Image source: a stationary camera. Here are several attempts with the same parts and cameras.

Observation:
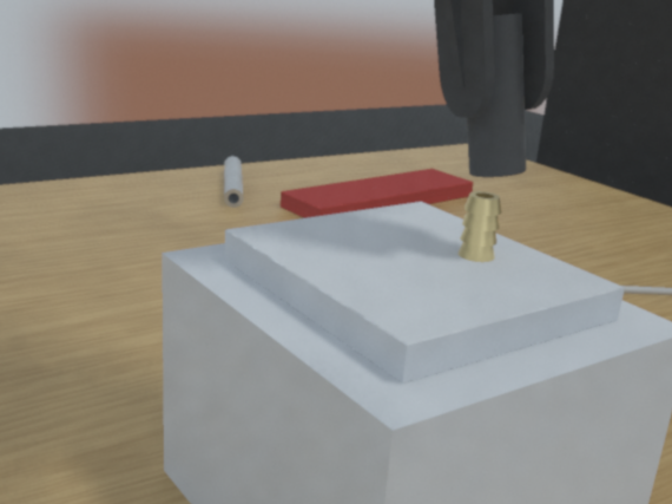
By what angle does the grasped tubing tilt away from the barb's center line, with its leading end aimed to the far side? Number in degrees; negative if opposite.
-4
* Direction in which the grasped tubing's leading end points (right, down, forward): [0.09, 0.96, 0.27]

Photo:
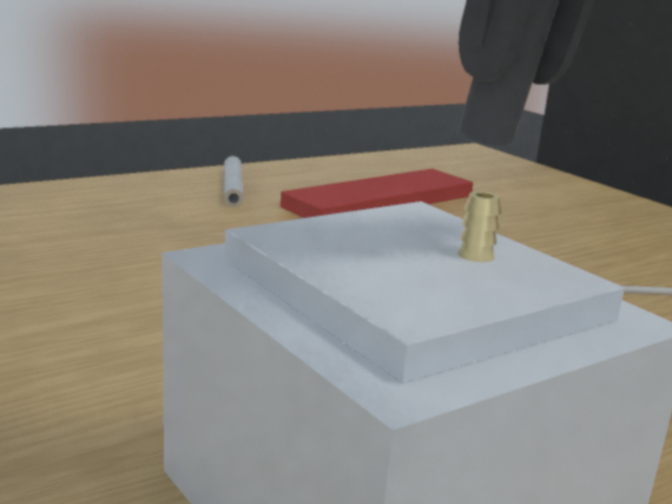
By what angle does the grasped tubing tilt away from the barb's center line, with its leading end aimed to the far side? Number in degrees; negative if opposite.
8
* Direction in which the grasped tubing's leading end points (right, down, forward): [-0.19, 0.84, 0.51]

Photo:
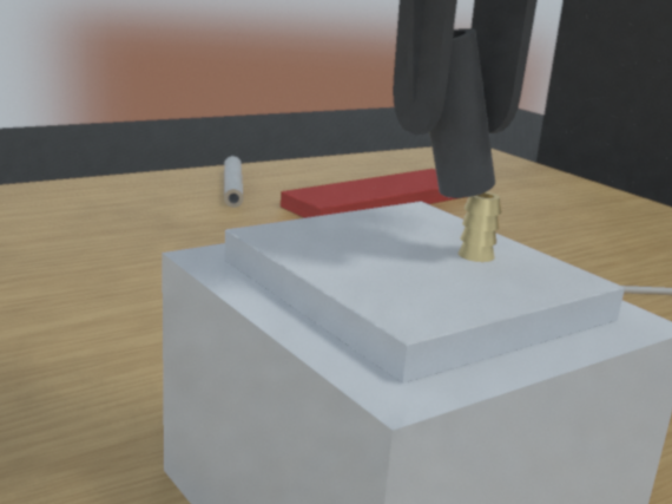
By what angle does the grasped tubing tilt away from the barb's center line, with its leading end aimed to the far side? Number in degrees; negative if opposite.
6
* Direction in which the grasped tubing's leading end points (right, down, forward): [0.21, 0.88, 0.42]

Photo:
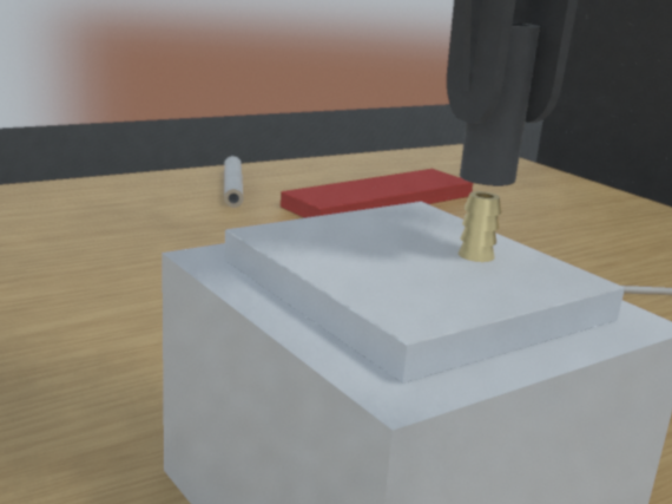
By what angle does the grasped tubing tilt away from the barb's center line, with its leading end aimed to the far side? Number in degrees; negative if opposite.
0
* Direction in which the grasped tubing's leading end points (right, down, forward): [-0.07, 0.92, 0.38]

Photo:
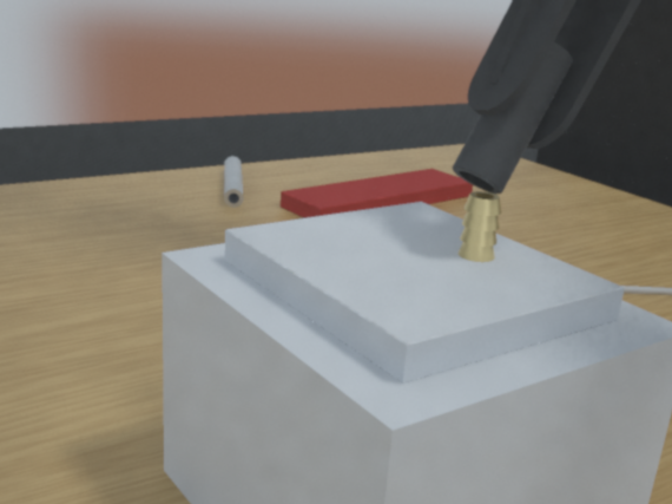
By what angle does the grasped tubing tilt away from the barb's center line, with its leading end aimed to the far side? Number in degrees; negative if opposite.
-27
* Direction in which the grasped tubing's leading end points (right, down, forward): [-0.48, 0.88, -0.02]

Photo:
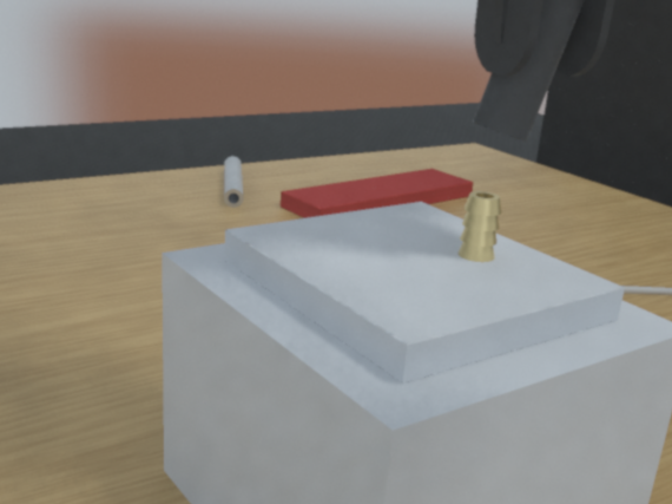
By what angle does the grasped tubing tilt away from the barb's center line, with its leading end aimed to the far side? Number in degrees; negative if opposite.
-10
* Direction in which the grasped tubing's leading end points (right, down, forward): [-0.33, 0.91, 0.24]

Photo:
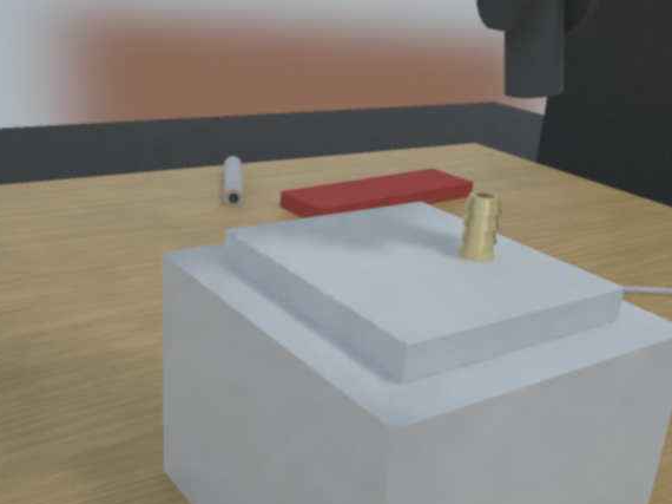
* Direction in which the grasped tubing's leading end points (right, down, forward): [0.08, 0.92, 0.37]

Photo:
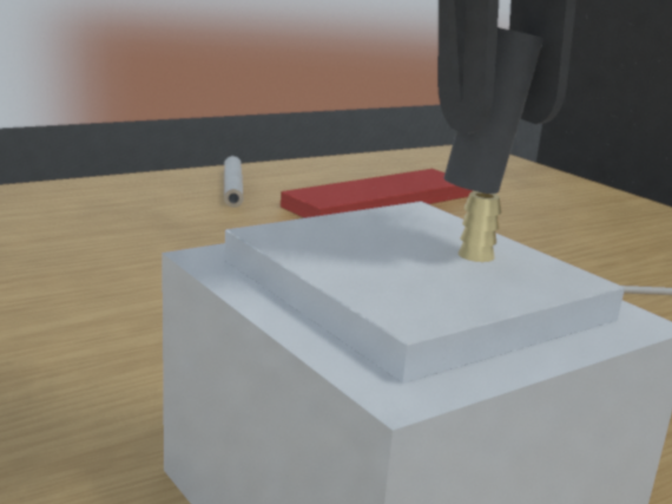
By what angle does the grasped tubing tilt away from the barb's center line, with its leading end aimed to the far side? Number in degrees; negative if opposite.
-6
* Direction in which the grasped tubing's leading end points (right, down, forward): [-0.22, 0.93, 0.30]
